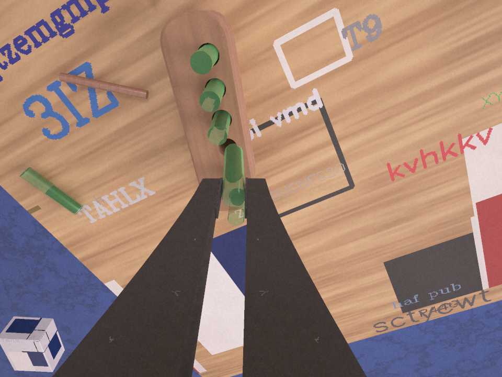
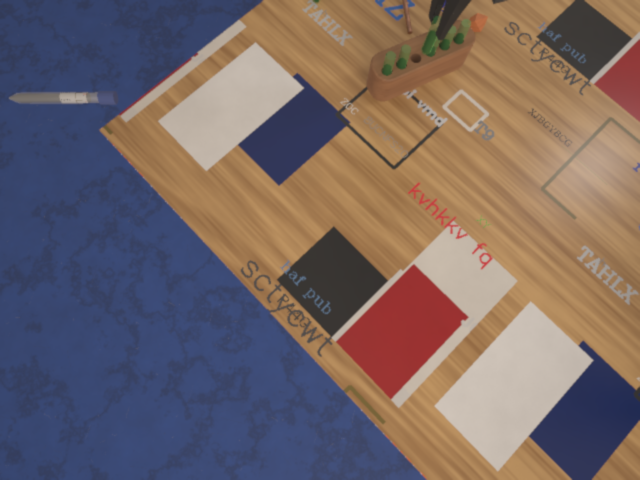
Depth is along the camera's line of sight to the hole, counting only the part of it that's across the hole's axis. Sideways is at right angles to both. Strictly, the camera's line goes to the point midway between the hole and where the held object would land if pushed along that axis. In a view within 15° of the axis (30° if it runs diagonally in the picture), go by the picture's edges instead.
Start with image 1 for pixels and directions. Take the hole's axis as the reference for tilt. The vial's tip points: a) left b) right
a
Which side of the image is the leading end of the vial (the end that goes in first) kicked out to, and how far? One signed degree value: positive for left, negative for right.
3°
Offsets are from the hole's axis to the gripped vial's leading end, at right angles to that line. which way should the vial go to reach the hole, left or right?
left
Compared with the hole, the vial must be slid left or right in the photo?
Left
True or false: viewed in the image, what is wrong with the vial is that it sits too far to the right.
True
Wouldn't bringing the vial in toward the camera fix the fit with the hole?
No
